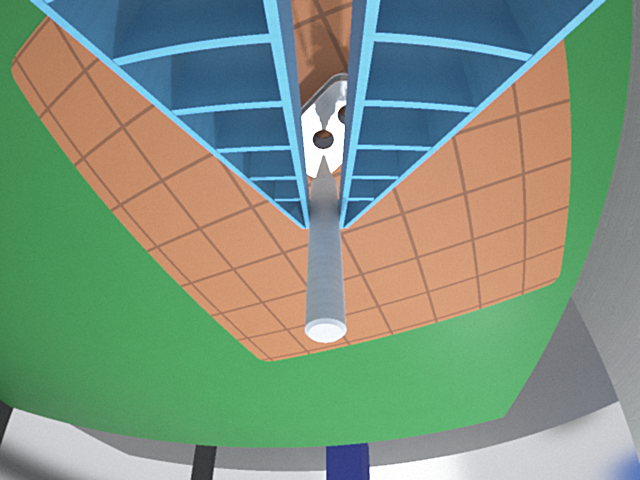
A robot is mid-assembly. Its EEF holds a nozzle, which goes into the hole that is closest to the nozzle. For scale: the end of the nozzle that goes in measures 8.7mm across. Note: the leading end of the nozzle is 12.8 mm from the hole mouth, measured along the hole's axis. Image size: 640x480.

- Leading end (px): [323, 155]
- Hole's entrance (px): [323, 139]
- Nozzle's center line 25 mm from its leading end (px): [324, 183]
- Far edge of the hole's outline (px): [323, 149]
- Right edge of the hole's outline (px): [334, 139]
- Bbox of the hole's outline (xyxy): [311, 129, 334, 149]
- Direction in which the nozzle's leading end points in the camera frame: [0.00, -0.66, 0.75]
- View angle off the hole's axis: 24 degrees
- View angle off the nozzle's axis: 27 degrees
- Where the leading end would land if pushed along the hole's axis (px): [323, 144]
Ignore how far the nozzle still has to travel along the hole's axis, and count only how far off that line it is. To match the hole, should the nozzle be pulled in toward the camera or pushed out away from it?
Pulled in
